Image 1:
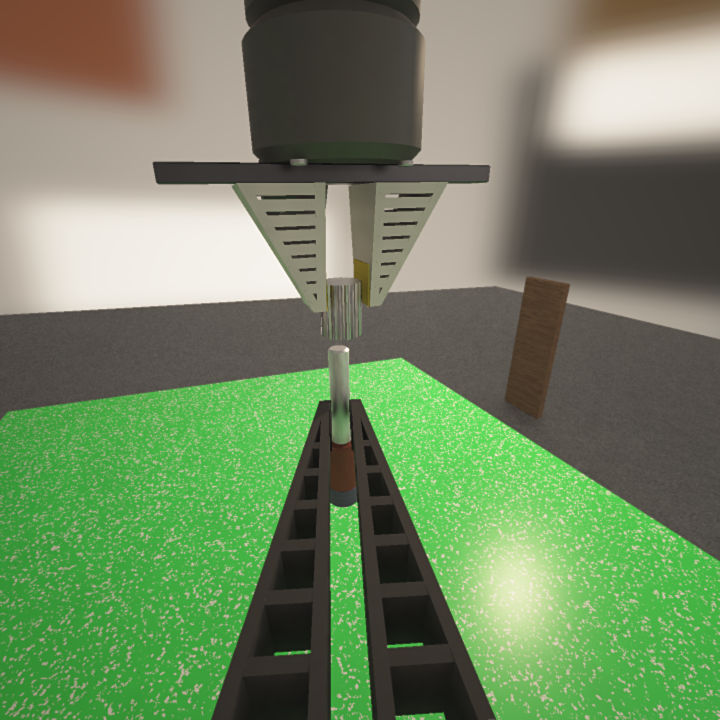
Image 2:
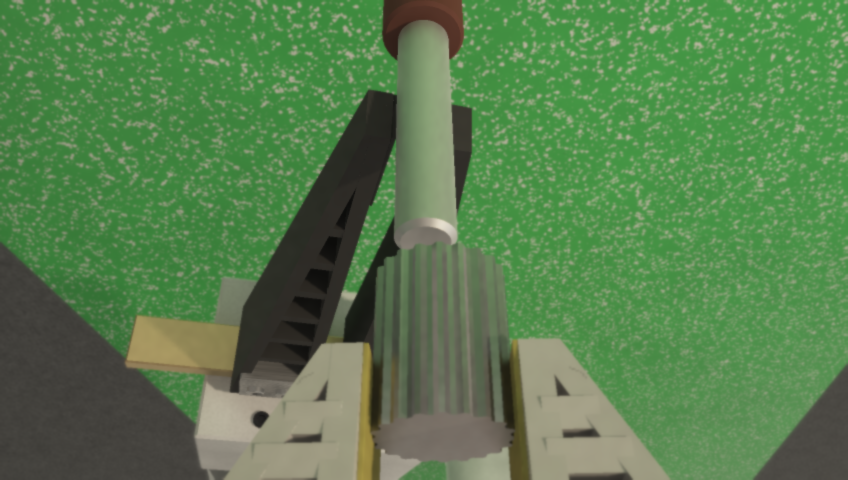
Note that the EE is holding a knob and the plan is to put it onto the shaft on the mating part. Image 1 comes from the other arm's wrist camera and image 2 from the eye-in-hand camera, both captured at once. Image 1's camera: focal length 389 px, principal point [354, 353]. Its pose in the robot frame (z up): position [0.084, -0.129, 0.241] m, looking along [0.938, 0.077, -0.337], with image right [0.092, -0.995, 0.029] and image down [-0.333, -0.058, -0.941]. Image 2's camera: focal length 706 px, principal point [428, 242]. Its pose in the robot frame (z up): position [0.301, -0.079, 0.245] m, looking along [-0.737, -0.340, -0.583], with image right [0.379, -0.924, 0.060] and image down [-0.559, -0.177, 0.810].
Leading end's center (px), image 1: [341, 333]
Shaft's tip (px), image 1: [338, 348]
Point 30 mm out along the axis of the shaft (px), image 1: [335, 272]
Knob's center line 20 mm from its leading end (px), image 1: [340, 283]
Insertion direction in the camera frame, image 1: [0.02, 0.94, 0.34]
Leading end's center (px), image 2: [440, 277]
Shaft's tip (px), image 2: [425, 242]
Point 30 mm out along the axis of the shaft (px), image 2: [428, 466]
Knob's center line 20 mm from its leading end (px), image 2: [442, 430]
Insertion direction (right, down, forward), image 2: [-0.01, -0.80, 0.60]
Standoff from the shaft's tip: 6 mm
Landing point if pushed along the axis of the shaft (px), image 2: [439, 241]
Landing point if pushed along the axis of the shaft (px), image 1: [342, 347]
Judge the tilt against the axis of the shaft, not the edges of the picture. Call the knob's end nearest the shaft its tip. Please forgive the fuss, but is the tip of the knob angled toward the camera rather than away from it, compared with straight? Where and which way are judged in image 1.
No
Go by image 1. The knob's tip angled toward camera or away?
away
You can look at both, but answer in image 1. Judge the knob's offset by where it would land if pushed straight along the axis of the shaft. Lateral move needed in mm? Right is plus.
-2 mm
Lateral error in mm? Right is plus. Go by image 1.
2 mm
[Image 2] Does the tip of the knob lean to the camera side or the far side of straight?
It leans to the camera side, by 2°.
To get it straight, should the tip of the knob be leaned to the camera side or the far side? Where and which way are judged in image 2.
Lean it 2° to the far side.
